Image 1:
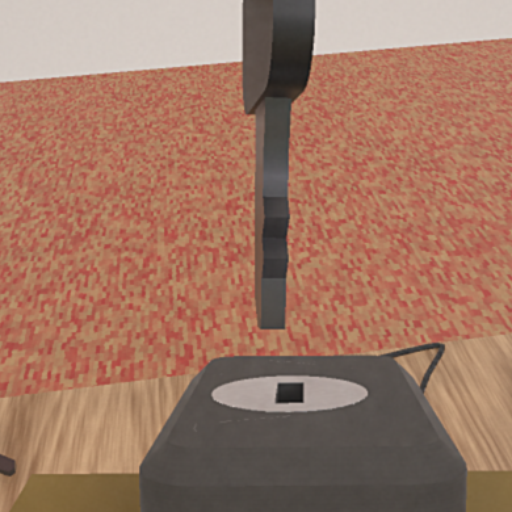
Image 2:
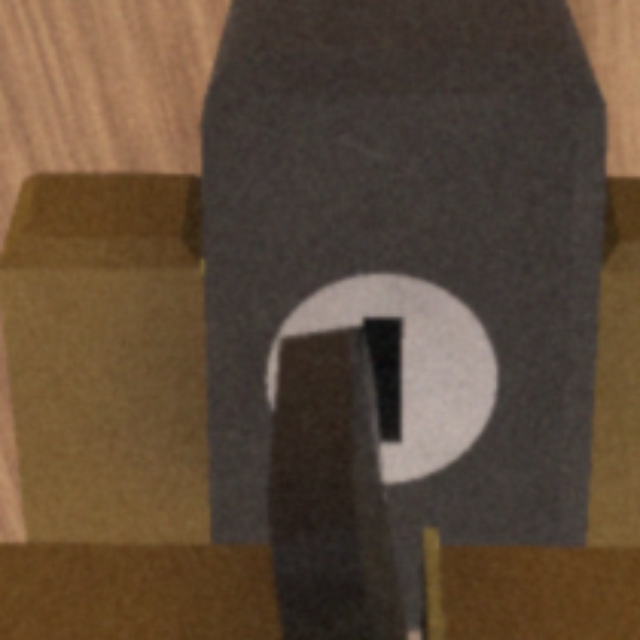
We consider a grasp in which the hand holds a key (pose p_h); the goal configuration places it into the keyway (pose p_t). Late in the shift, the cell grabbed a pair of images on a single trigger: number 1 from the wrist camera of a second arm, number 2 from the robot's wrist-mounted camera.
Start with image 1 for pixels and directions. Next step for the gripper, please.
Swing the key's back end 2.6 degrees towards the camera, pivoting on its tip. Twist it 9.4 degrees clockwise, as seen from its back end. Shift the key 1.7 mm right and 2.9 mm towards the camera. Then guide it straight in.
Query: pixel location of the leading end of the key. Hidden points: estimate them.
[271, 328]
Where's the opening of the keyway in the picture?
[289, 392]
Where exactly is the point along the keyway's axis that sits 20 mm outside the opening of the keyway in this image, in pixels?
[288, 176]
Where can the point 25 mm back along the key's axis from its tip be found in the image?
[273, 60]
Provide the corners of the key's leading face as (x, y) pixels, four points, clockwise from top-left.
[257, 326], [281, 326], [285, 329], [260, 329]
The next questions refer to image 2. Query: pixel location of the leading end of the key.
[353, 376]
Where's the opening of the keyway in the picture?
[382, 380]
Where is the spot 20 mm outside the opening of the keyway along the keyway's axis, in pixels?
[383, 535]
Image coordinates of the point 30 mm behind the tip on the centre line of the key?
[359, 621]
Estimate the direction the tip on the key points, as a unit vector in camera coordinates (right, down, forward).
[-0.01, -0.31, 0.95]
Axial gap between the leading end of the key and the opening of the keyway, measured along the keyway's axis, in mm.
5.7 mm
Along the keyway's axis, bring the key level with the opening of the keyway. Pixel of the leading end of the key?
[354, 338]
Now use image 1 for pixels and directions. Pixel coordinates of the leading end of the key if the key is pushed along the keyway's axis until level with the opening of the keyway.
[271, 386]
